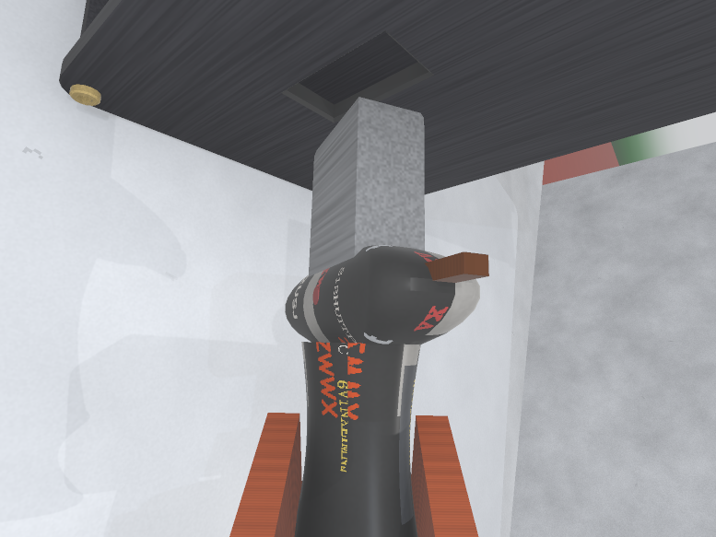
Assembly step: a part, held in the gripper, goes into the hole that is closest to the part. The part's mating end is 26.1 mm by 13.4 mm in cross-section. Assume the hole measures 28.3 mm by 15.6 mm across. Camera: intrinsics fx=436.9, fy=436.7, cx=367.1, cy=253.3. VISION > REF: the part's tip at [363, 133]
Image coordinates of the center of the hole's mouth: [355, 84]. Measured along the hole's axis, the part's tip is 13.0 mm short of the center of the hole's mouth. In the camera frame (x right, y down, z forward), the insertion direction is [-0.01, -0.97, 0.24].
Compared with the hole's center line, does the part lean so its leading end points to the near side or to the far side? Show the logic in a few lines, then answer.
If it were straight, the part would be seen about 61° from end-on
It's seen about 63° from end-on
Its tail end leans 63 - 61 = 2° to the far side, so its leading end points to the near side
Answer: Near side
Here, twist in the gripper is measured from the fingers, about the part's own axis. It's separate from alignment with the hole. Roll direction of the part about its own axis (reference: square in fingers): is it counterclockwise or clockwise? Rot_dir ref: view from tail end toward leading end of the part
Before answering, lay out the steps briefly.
Across its leading end, its midline runs from [335, 126] to [390, 139]
Square in the fingers, that would run from [333, 132] to [394, 134]
So it's rolled about 23° clockwise
Answer: Clockwise
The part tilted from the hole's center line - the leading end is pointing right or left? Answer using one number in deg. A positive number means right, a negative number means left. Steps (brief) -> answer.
Leading end at [363, 133]
50 mm back along its center line: [357, 380]
If it were straight, that would be at [365, 381]
The difference has a component of 8.0 px left
At about 5.41 px/mm, that's 8.0 / 5.41 = 1.5 mm
Its tail end leans asin(1.5 / 50) = 2° that way, so its leading end points right
Answer: 2
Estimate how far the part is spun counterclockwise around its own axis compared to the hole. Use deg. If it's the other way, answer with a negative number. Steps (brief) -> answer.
Across its leading end, its midline runs from [335, 126] to [390, 139]
Matched to the hole, that would run from [343, 121] to [382, 144]
So it's rolled about 26° counterclockwise
Answer: 26
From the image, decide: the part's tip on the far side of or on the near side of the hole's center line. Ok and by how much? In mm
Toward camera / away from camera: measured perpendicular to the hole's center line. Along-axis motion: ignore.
1.9 mm to the near side
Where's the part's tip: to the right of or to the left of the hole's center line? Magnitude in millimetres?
1.7 mm right
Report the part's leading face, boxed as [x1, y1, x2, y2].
[316, 96, 420, 160]
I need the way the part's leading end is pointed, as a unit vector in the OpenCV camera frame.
[0.02, -0.98, 0.20]
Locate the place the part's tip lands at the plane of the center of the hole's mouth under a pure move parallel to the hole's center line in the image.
[363, 79]
